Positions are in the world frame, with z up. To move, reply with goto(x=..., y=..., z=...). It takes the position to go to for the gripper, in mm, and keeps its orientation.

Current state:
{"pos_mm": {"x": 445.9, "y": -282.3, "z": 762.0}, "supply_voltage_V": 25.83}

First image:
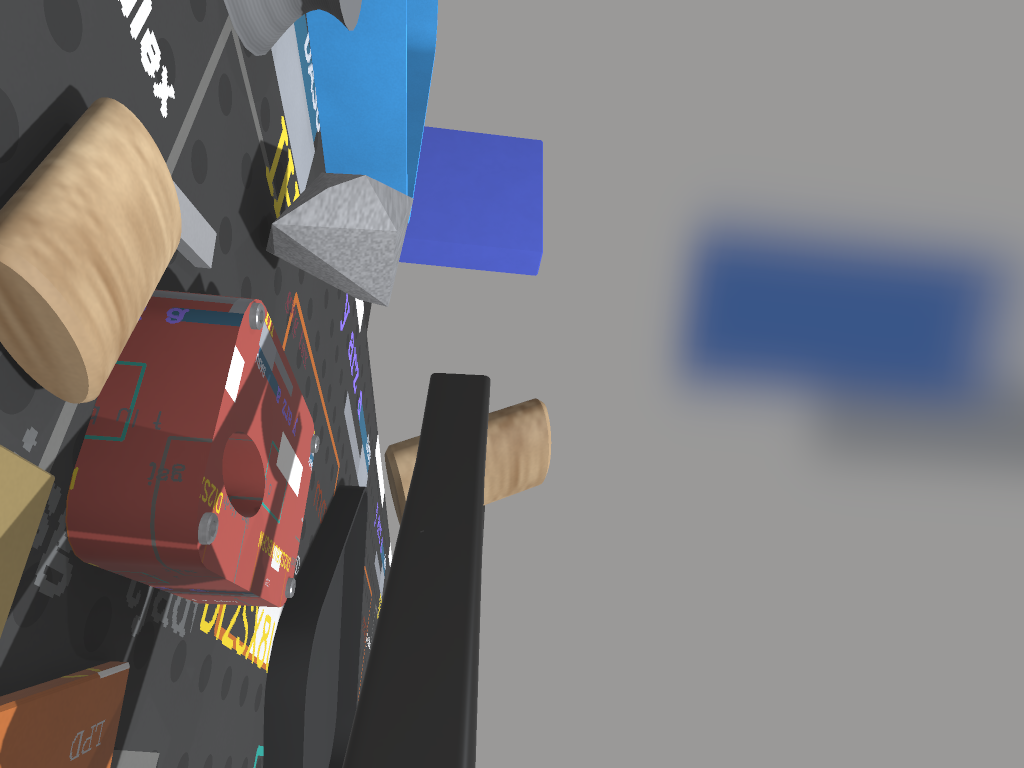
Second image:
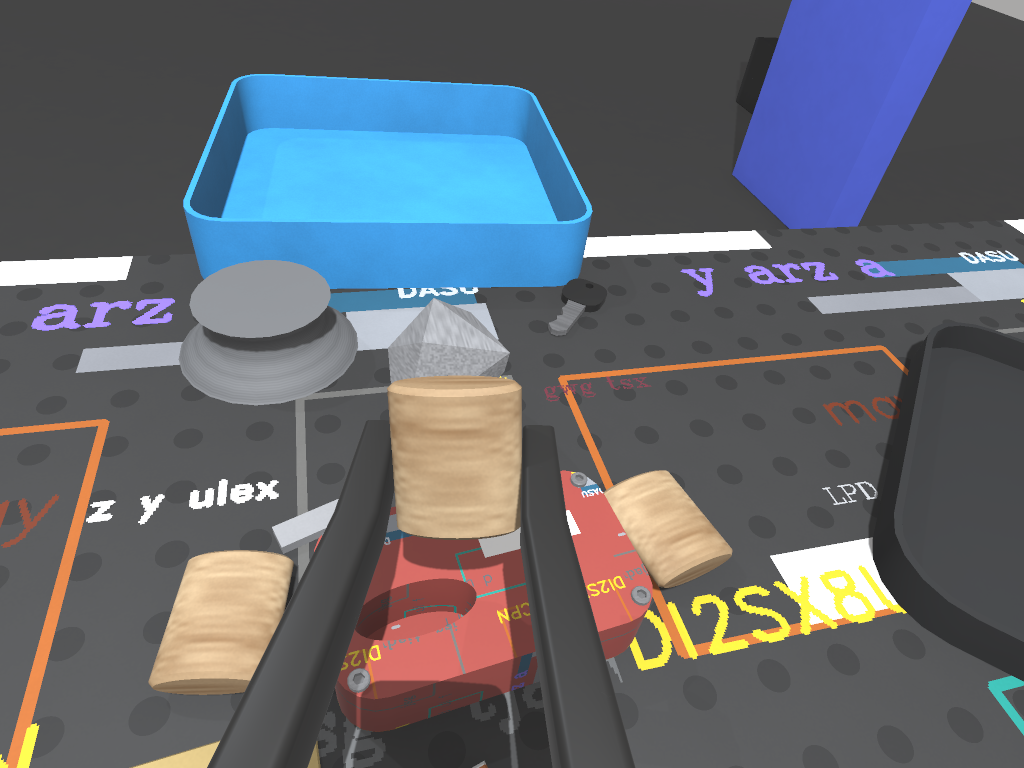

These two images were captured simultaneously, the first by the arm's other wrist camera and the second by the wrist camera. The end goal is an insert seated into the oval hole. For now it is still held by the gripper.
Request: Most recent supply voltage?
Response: 25.83 V

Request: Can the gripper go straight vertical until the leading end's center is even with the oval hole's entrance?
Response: goto(x=445.9, y=-282.3, z=734.1)
